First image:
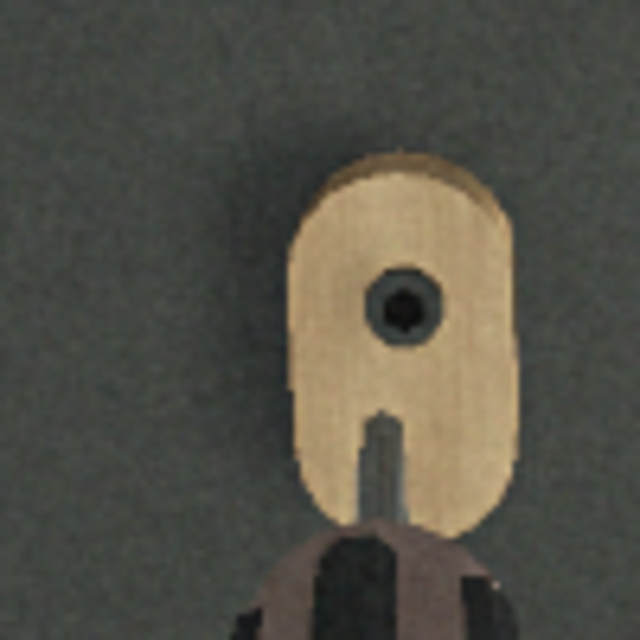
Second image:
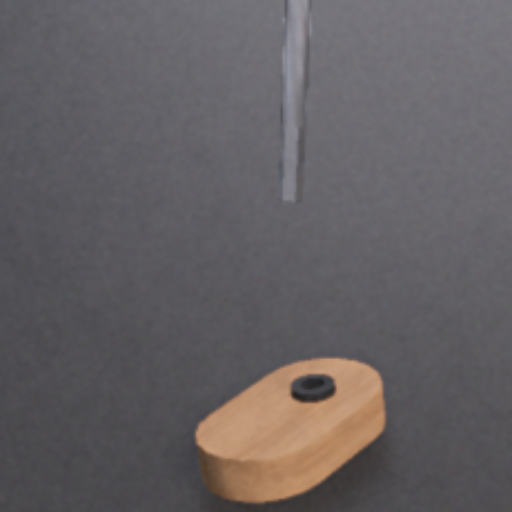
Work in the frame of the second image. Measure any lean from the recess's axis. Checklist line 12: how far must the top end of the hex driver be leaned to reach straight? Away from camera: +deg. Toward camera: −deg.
-5°
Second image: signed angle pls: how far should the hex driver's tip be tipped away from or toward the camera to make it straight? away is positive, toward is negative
+5°
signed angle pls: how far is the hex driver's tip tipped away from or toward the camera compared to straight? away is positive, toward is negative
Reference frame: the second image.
-5°
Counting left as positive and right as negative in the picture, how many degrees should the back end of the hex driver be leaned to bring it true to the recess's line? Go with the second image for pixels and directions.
9°
